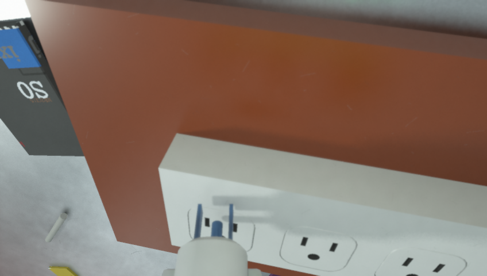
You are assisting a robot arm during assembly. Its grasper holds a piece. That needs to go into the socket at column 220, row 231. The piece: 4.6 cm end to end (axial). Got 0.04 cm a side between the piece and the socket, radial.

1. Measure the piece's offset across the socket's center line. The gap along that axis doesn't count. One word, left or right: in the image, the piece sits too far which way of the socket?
left
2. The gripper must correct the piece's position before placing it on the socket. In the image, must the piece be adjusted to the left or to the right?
To the right
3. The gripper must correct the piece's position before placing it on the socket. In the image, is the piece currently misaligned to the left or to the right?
To the left
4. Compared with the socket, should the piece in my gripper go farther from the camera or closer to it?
It should go farther from the camera.
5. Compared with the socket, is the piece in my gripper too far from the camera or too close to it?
It's too close to the camera.
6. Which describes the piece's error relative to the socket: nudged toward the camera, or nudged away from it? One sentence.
It's nudged toward the camera.
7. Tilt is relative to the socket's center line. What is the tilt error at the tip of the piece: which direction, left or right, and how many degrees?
Left, 11°
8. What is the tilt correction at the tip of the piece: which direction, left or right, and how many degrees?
Right, 11°
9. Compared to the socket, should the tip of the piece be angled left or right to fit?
Right.
